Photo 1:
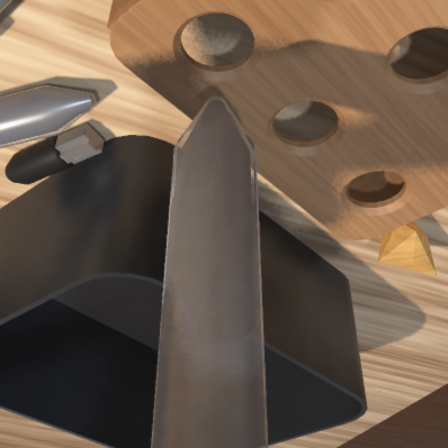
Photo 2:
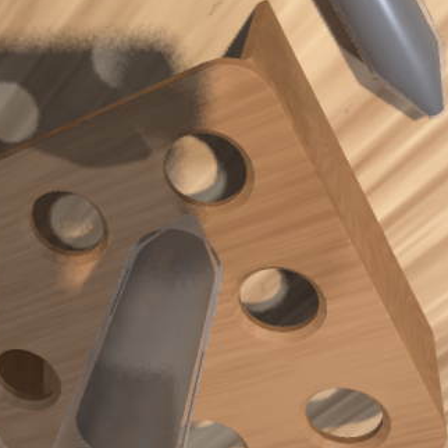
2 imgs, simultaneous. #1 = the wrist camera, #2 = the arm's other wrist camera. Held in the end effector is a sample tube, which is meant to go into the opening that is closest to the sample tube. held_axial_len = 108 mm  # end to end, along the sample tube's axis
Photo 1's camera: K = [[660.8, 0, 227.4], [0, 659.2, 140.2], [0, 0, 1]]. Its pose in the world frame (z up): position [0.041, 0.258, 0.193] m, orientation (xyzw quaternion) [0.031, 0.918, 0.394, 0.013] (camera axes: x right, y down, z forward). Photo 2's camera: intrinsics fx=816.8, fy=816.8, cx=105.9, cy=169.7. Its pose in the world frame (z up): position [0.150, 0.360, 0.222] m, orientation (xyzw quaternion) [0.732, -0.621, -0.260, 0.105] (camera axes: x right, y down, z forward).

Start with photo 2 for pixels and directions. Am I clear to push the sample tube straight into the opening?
Yes. It's lined up and straight, so push it straight in.
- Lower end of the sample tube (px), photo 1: (216, 103)
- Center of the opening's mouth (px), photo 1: (217, 48)
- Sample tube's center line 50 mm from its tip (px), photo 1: (212, 277)
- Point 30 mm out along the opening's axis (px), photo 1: (216, 126)
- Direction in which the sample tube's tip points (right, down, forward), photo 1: [0.00, -0.72, 0.69]
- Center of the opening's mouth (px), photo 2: (203, 174)
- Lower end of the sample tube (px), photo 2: (188, 223)
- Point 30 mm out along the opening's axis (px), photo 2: (181, 244)
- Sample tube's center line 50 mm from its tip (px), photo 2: (139, 384)
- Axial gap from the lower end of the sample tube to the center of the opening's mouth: 22 mm
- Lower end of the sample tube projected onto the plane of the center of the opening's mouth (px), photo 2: (204, 174)
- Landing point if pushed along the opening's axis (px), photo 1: (217, 47)
